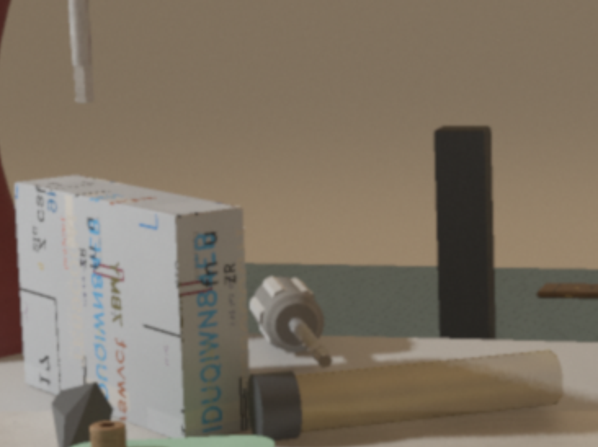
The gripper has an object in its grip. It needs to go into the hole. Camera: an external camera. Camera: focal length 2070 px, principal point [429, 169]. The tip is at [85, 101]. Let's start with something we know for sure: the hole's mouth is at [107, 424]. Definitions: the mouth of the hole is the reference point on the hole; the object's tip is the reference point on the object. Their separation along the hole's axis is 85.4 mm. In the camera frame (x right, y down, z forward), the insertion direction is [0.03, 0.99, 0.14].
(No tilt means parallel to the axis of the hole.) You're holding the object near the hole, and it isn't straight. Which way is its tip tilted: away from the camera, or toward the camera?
away
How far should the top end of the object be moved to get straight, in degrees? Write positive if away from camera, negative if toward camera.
+6°
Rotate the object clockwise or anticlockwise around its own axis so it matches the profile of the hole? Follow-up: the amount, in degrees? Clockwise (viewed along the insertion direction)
Hard to tell from this view: somewhere between 12 degrees anticlockwise and 50 degrees anticlockwise. A closer look or another angle would help.
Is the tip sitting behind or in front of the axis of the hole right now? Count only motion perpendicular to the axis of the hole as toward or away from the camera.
behind
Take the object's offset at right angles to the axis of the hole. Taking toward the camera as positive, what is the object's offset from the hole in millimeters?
-6.5 mm
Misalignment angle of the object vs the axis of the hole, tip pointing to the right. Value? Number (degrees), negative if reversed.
1
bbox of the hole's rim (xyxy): [97, 422, 117, 427]
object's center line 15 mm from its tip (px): [81, 44]
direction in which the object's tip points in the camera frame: [0.02, 0.97, 0.24]
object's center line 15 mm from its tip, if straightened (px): [82, 44]
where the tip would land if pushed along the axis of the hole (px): [101, 419]
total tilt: 6 degrees
